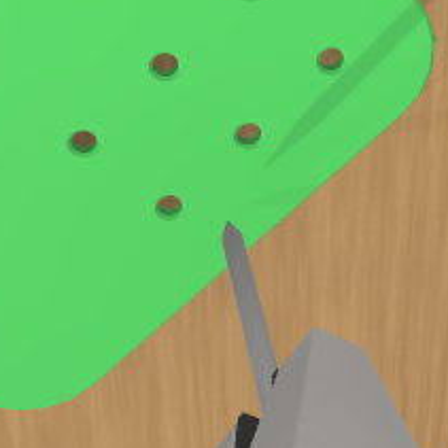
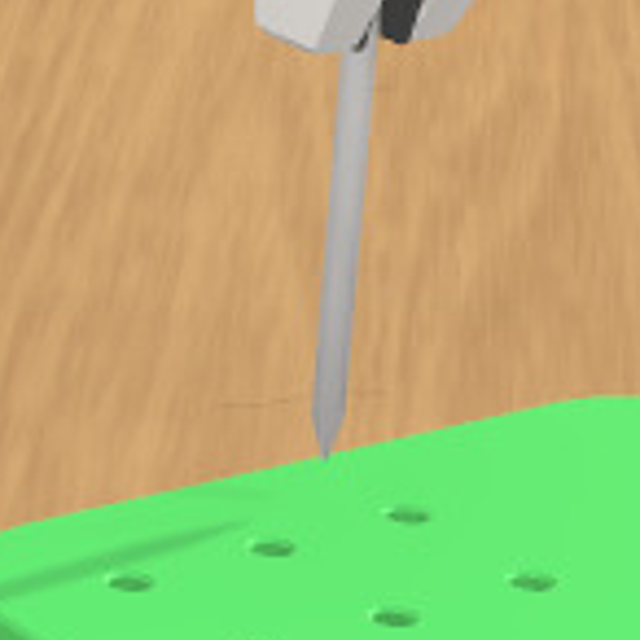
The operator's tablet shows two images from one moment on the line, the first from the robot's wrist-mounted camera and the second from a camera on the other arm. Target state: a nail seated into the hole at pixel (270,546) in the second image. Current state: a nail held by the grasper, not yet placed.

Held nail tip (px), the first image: (227, 221)
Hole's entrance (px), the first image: (249, 135)
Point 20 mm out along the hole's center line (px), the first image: (270, 239)
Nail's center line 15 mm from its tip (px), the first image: (247, 297)
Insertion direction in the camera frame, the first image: [-0.18, -0.47, 0.86]
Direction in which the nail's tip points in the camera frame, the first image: [-0.23, -0.40, 0.89]
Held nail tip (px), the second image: (324, 460)
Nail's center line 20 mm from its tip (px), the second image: (346, 203)
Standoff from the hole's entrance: 3.2 mm
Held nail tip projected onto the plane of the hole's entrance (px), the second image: (318, 500)
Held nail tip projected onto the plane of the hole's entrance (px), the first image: (225, 206)
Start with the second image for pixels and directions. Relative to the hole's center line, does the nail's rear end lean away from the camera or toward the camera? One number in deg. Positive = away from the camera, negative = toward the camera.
-4
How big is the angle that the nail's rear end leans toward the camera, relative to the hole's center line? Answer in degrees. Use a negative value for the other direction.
4
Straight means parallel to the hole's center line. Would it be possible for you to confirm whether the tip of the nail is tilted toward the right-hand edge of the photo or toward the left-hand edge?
It is tilted toward the right-hand edge.
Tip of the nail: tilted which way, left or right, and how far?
3° to the right
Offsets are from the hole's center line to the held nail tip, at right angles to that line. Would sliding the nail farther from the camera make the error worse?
Yes
